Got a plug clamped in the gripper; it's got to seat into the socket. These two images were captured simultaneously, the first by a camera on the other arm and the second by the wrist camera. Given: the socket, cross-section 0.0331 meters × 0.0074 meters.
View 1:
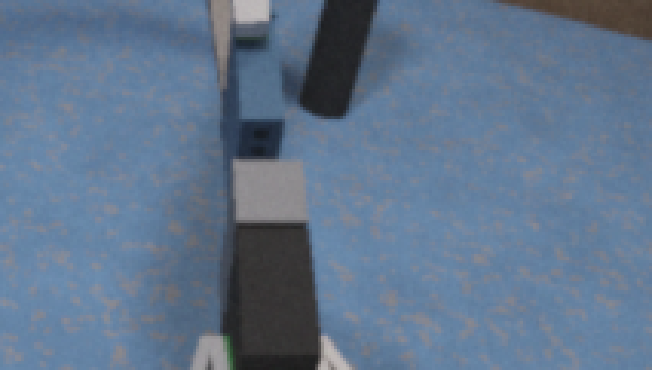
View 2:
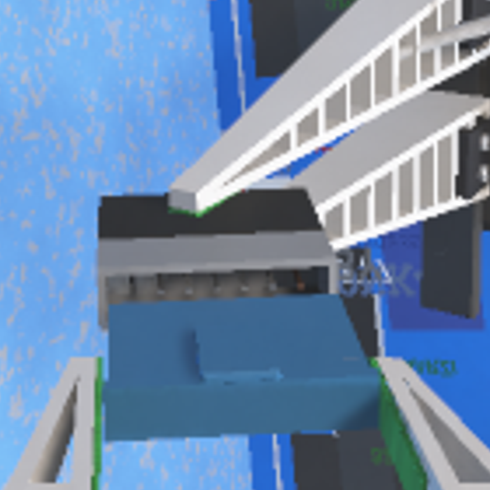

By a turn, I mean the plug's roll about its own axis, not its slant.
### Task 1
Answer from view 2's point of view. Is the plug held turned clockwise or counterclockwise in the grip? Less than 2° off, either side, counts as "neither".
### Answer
counterclockwise
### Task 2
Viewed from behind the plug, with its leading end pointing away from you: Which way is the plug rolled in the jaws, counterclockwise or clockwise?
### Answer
counterclockwise
